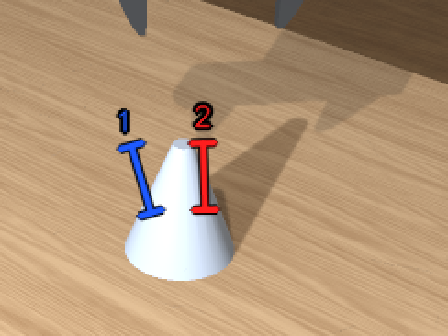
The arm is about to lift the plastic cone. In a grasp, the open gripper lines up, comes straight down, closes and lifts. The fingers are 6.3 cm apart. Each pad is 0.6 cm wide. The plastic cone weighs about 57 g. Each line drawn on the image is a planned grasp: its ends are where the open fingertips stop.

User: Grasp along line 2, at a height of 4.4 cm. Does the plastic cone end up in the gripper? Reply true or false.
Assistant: false
